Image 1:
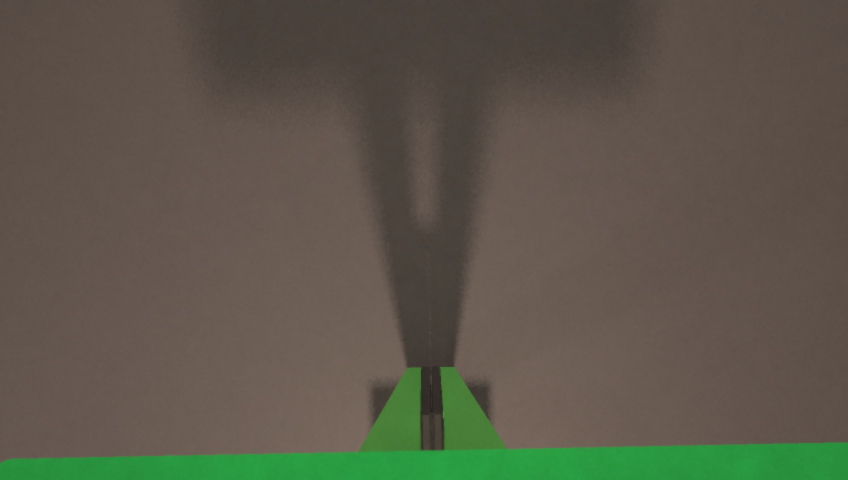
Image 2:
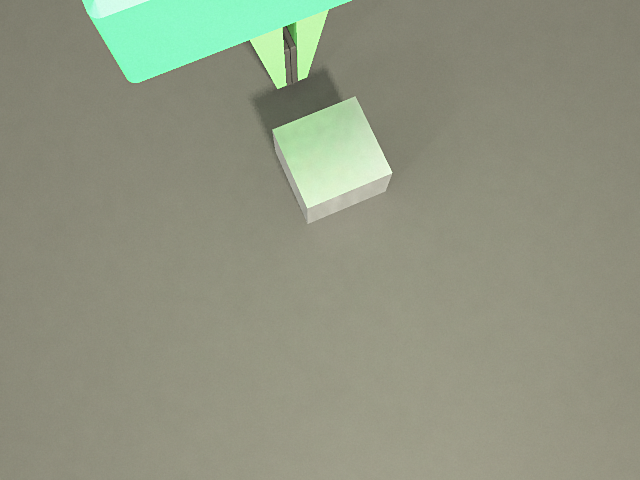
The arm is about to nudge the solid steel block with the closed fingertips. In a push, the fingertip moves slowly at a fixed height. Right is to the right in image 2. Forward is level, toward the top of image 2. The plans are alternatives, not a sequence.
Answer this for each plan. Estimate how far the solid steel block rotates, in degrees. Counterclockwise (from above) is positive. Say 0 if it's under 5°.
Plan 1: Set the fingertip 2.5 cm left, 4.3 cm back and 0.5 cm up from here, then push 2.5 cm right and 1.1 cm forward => -15
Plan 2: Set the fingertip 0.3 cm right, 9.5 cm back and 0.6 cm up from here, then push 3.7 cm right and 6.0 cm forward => 27
